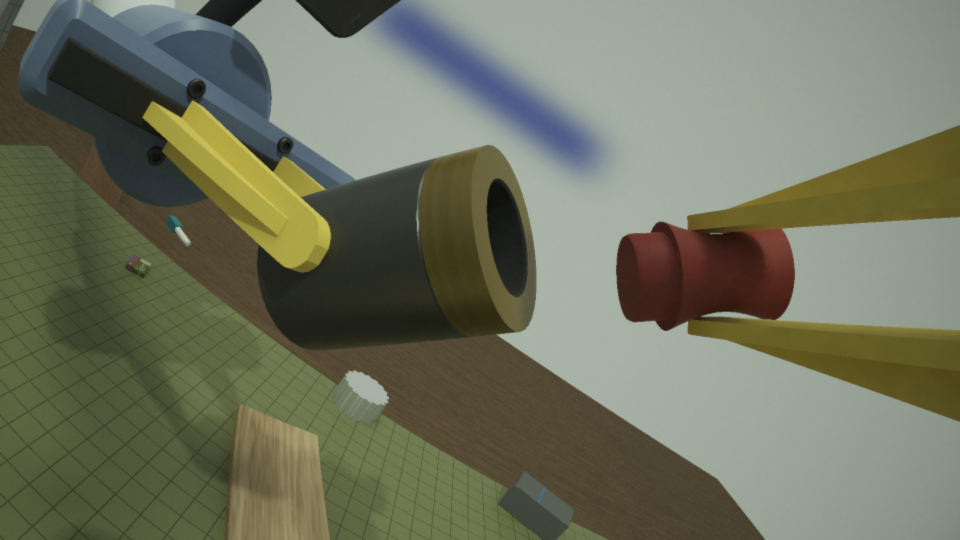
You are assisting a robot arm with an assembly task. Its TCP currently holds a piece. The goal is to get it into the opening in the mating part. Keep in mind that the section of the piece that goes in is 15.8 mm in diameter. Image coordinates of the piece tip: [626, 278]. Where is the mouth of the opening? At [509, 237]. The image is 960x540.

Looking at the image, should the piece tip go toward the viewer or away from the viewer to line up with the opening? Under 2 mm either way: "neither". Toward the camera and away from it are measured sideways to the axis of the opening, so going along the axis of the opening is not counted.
toward
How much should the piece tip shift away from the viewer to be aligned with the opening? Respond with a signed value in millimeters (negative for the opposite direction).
-14
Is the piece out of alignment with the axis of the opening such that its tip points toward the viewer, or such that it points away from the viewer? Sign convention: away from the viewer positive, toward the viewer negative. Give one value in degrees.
-19.8
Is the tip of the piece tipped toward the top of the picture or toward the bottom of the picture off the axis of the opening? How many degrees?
6.0° up
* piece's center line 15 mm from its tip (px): [703, 273]
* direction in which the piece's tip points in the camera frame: [-1.00, 0.05, 0.01]
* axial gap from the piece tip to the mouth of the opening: 16 mm
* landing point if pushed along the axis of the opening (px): [540, 290]
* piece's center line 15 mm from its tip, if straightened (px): [710, 265]
